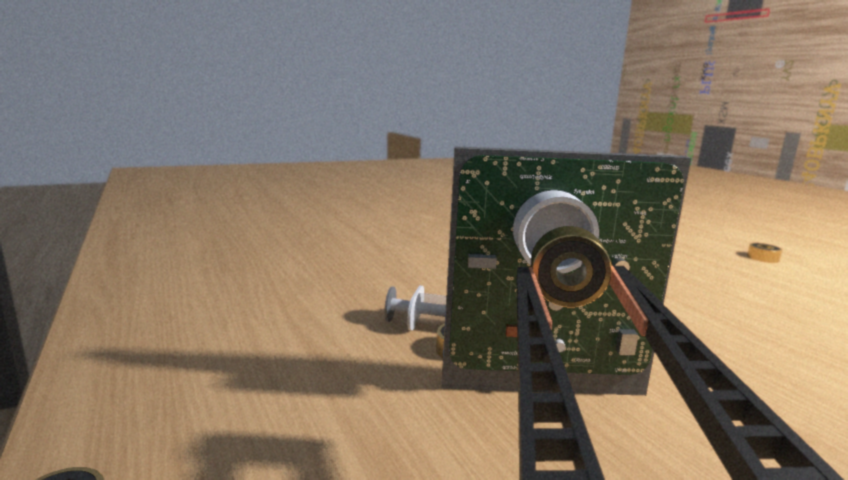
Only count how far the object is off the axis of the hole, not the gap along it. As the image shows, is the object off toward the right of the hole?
No
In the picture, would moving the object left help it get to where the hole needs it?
No
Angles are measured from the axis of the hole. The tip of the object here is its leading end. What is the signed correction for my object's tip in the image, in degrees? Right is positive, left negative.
-8°
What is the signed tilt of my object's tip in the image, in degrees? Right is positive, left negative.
8°
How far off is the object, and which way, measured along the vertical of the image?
1.6 mm toward the bottom
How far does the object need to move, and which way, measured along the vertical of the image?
1.6 mm toward the top
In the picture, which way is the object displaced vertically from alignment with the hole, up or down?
Down
